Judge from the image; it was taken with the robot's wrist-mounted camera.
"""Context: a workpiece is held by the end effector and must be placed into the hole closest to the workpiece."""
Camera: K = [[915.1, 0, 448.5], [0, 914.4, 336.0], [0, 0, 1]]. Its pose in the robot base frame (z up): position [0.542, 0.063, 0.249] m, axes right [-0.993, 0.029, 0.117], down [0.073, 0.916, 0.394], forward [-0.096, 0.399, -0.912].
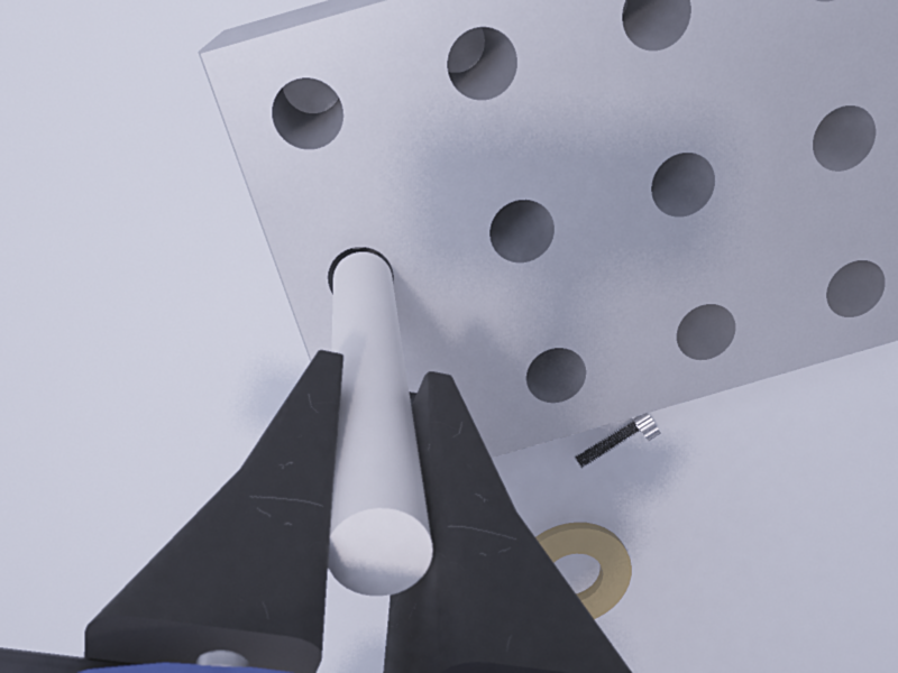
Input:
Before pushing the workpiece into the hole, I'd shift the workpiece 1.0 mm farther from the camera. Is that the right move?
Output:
Yes. It's already straight, so go ahead.
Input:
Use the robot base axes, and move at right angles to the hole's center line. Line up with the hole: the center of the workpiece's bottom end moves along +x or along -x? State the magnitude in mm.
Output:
0.4 mm +x
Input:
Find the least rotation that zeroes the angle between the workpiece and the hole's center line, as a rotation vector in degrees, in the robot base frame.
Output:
[0, -1, 0]
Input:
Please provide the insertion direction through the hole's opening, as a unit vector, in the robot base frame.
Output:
[0.00, 0.00, -1.00]
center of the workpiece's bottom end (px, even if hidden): [362, 278]
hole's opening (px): [360, 278]
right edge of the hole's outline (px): [393, 275]
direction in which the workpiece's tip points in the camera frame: [-0.11, -0.39, 0.92]
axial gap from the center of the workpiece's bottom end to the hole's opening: 3.4 mm
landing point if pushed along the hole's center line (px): [362, 273]
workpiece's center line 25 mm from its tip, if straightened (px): [366, 320]
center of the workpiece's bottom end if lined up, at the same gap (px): [361, 283]
